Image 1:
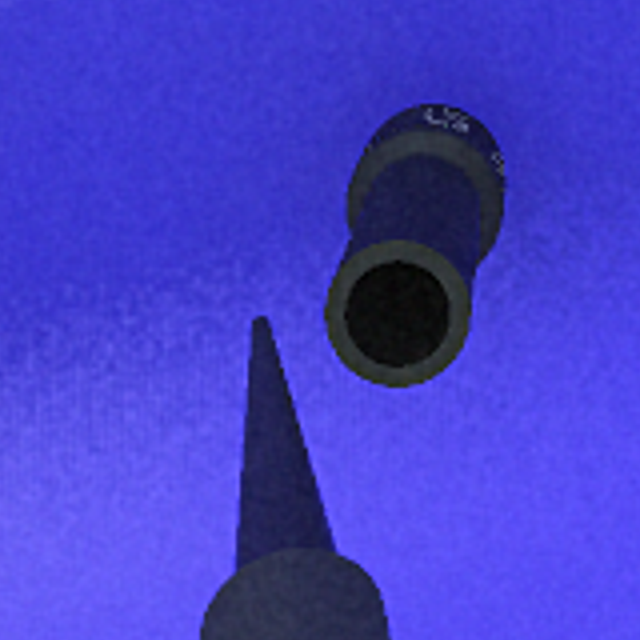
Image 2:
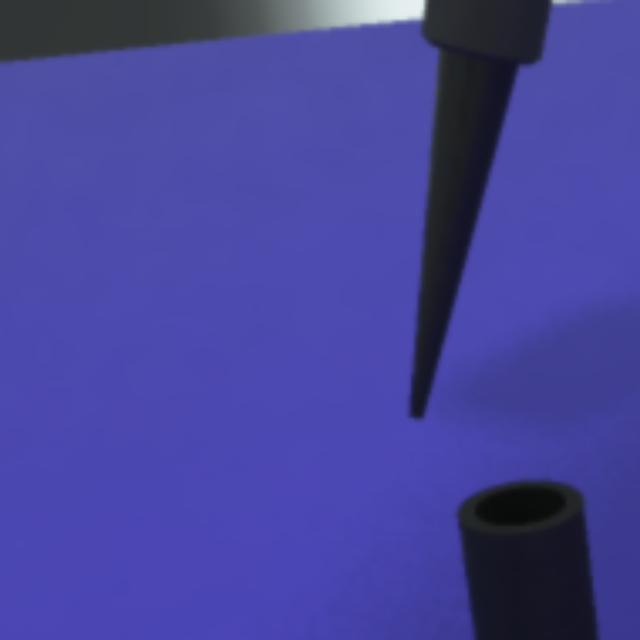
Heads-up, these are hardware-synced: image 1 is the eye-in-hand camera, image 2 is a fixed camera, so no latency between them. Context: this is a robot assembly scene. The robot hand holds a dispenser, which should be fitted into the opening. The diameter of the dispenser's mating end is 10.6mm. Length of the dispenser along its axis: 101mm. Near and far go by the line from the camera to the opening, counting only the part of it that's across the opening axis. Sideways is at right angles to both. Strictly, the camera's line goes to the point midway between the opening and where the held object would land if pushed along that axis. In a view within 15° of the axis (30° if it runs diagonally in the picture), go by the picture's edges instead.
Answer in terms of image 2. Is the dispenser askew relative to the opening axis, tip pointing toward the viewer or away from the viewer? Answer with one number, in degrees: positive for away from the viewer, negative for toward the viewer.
-2

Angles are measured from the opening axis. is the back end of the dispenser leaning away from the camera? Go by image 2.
yes

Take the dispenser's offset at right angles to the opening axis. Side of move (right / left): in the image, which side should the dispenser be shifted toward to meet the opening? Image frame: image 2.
Right

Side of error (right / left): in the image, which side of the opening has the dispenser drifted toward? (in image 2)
Left

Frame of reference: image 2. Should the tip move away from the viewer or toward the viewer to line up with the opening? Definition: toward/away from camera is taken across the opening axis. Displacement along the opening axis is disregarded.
away

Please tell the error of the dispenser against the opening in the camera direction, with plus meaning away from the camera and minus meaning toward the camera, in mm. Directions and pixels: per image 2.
-7.9 mm

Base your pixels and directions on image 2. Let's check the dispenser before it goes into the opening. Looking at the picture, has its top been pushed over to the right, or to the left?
Right
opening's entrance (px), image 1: [397, 314]
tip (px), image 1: [260, 324]
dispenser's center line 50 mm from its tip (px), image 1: [292, 621]
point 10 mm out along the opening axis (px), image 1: [391, 339]
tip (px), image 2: [416, 416]
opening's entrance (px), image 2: [520, 505]
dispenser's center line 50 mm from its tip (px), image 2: [479, 55]
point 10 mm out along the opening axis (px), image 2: [512, 443]
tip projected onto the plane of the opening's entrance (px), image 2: [434, 540]
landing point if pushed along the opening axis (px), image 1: [285, 277]
